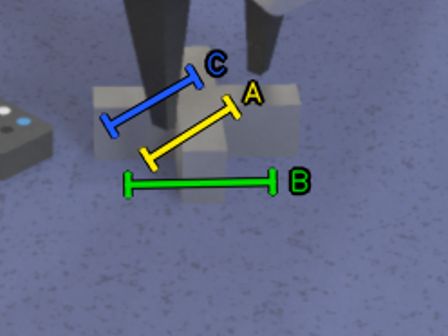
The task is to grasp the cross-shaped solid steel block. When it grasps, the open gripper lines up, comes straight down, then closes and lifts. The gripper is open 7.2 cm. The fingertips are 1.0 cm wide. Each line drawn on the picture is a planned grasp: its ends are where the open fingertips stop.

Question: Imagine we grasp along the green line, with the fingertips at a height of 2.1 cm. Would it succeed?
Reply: No
